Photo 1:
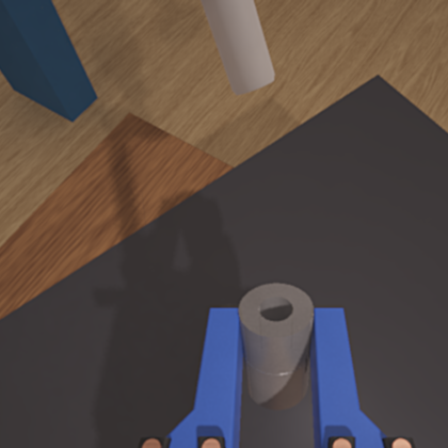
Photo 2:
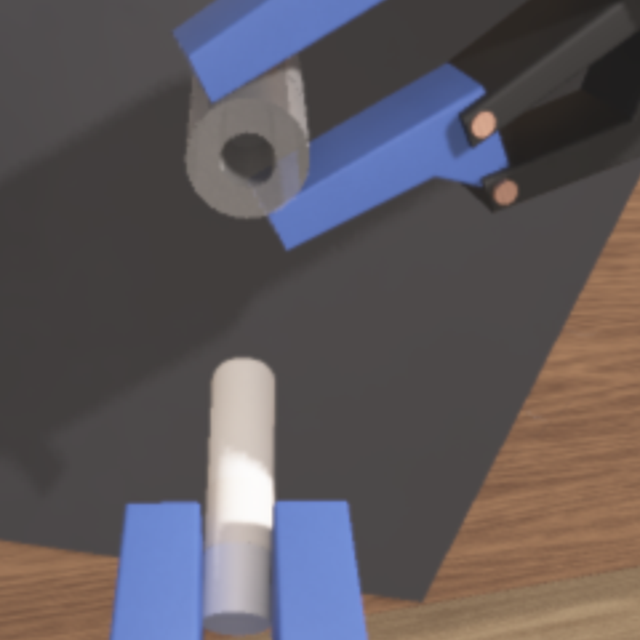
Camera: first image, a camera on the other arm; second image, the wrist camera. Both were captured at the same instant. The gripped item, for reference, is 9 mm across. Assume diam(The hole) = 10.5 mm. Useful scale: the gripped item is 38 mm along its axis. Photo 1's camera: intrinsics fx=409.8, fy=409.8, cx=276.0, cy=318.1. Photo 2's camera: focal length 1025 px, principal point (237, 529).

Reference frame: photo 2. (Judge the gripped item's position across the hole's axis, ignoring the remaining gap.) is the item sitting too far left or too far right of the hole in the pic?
too far left
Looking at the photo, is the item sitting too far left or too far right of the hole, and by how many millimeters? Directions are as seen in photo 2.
Too far left, 0.9 mm
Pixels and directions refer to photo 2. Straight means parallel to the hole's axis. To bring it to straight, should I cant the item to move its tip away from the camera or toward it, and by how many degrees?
Tip away from the camera, 21°
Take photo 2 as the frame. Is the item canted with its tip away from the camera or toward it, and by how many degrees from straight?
Tip toward the camera, 21°
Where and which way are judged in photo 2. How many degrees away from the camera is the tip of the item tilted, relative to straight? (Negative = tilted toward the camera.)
-21°
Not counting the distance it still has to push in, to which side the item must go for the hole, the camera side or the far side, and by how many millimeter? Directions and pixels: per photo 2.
To the camera side, 4.1 mm.
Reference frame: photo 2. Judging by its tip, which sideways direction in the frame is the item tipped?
Right
